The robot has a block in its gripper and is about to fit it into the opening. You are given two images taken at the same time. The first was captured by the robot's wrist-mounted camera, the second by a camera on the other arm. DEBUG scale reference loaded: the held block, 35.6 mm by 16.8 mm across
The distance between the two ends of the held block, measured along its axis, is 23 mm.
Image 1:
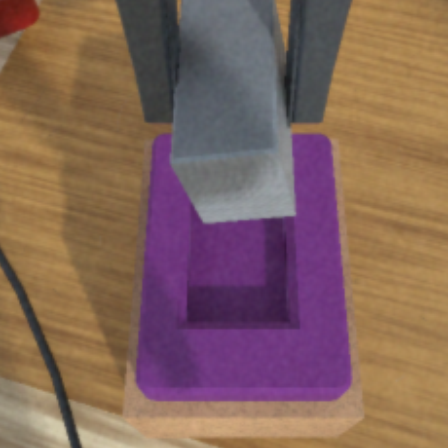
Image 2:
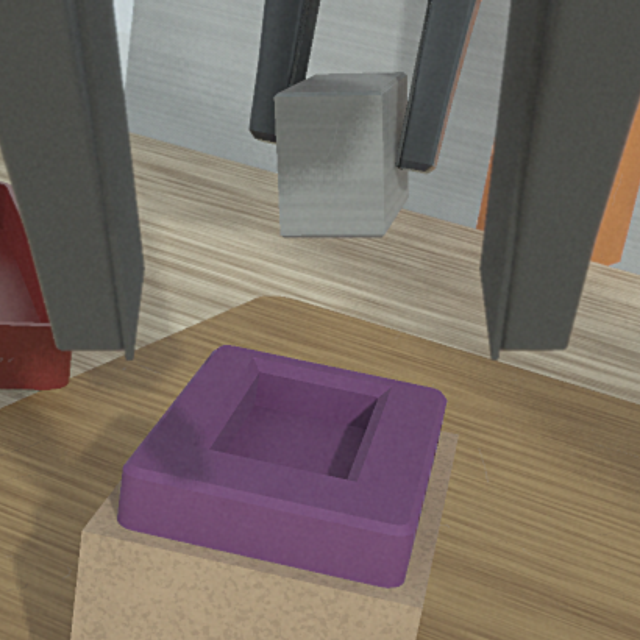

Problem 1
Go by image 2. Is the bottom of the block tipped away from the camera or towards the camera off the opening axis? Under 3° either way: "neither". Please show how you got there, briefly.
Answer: If it were straight, the block would be seen about 76° from end-on
It's seen about 80° from end-on
Its back end leans 80 - 76 = 4° away from the camera, so its bottom points towards the camera
Final answer: Towards
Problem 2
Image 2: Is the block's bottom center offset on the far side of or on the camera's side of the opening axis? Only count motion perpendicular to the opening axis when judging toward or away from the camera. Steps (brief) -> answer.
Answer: Image 2: bottom at (348, 218), opening at (300, 413)
Image 1: bottom at (248, 138), opening at (237, 231)
Let g be the gap along the axis, d the offset away from image 2's camera, and s the offset to the right in image 2
s ≈ 2.6 mm
In image 2 it looks 34.2 mm out along the axis: 0.93 g + 0.38 d = 34.2
In image 1 it looks 18.1 mm out along the axis: 0.38 g + 0.92 d + 0.12 s = 18.1
Solving: g = 34.7 mm, d = 5.0 mm
Final answer: Far side
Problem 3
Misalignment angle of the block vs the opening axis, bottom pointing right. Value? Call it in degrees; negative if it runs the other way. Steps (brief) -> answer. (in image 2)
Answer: Bottom at (348, 218)
20 mm back along its center line: (345, 98)
If it were straight, that would be at (368, 101)
The difference has a component of 23.6 px left
At about 6.04 px/mm, that's 23.6 / 6.04 = 3.9 mm
Its back end leans asin(3.9 / 20) = 11° that way, so its bottom points right
Final answer: 11
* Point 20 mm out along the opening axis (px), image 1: (238, 195)
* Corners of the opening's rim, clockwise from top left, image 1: (191, 154), (283, 154), (290, 319), (185, 319)
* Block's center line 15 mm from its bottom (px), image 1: (233, 92)
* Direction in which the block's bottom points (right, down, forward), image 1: [0.20, 0.51, 0.84]
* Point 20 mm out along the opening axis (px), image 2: (318, 307)
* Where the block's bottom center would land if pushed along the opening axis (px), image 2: (316, 406)
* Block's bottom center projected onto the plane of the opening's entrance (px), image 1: (245, 212)
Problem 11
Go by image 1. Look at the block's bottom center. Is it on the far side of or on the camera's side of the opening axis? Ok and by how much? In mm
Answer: 5.2 mm to the far side
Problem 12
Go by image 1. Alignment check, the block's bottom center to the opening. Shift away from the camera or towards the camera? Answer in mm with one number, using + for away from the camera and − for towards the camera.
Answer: -5.2
